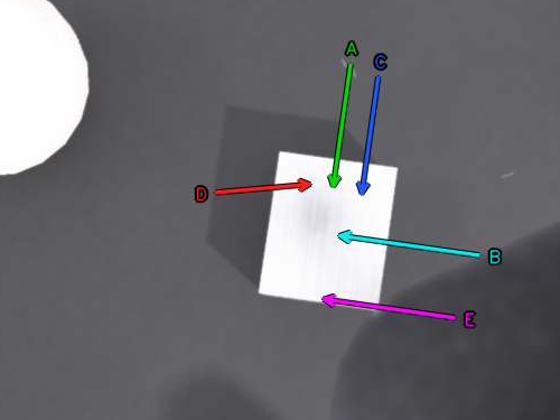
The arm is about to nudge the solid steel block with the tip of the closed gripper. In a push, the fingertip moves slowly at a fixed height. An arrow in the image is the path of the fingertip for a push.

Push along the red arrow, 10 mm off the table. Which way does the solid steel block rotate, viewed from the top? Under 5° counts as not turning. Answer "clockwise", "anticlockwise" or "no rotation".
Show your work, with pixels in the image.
The push goes from (216, 192) to (309, 184).
In the image, it goes mostly right.
The center of mass is at (328, 233).
The push's line passes above the center of mass.
Pushing right, above the center of mass, turns it clockwise.
Answer: clockwise
